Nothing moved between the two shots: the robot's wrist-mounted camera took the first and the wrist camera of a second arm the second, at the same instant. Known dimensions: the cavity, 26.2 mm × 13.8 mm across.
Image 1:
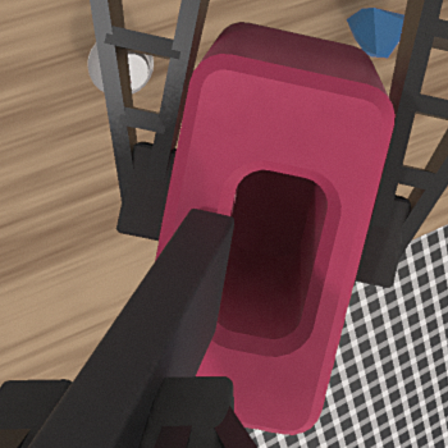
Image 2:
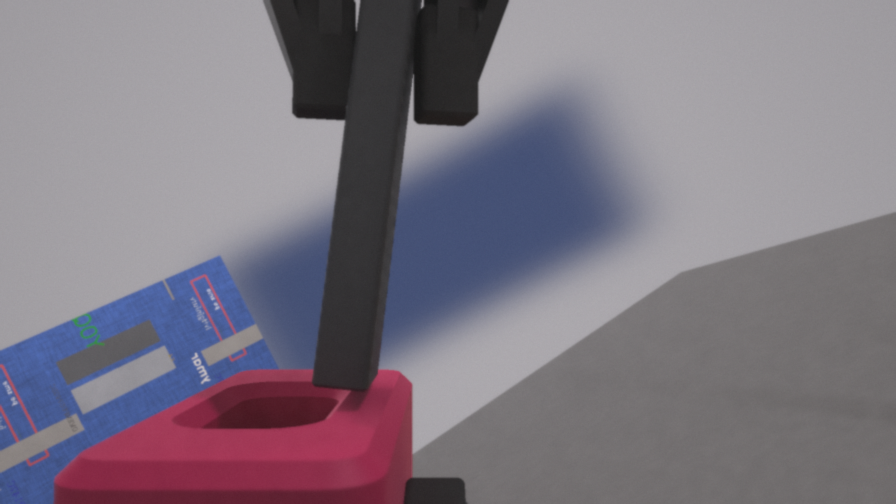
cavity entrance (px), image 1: [268, 261]
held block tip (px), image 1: [203, 271]
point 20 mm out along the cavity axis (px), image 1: [262, 323]
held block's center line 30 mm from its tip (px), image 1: [141, 385]
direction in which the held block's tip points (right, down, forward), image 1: [0.11, -0.26, 0.96]
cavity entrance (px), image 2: [273, 400]
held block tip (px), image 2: [347, 380]
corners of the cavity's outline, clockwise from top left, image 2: [177, 424], [248, 383], [343, 383], [306, 424]
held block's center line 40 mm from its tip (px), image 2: [383, 83]
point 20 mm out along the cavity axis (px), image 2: [274, 242]
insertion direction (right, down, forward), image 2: [0.00, 1.00, -0.03]
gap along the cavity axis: 2.1 mm
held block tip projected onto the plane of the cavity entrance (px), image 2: [347, 396]
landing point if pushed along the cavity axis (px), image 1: [204, 265]
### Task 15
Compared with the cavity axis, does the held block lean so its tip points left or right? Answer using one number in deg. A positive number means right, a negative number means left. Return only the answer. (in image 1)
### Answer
6
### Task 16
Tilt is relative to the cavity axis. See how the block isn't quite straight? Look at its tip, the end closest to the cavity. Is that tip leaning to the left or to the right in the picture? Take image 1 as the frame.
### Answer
Right
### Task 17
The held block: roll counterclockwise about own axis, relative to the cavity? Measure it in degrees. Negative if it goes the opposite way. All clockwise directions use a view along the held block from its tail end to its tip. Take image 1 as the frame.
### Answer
2
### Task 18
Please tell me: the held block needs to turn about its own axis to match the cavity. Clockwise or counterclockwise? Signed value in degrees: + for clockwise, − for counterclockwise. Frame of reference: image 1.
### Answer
2
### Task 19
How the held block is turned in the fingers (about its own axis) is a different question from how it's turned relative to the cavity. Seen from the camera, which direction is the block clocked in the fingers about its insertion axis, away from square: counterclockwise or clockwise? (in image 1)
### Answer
clockwise
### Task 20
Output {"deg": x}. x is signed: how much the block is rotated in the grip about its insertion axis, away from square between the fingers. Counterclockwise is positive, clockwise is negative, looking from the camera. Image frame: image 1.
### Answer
{"deg": -12}
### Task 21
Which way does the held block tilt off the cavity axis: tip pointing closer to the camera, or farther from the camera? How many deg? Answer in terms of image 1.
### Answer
closer, 3°
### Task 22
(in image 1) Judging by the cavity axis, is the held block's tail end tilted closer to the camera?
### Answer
no
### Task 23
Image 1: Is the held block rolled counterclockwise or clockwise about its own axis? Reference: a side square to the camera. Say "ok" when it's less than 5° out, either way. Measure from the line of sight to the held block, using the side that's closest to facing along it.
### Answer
counterclockwise
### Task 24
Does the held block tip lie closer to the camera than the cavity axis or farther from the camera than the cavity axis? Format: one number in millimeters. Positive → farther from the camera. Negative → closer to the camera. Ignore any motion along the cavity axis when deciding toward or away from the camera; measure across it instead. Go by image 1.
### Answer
2.5
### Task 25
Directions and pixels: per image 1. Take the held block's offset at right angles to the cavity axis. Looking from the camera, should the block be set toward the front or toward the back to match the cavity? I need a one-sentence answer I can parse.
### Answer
It should be set toward the front.
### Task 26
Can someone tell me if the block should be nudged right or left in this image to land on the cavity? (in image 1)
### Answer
It should be nudged right.
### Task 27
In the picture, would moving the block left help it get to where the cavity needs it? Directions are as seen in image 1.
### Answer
No
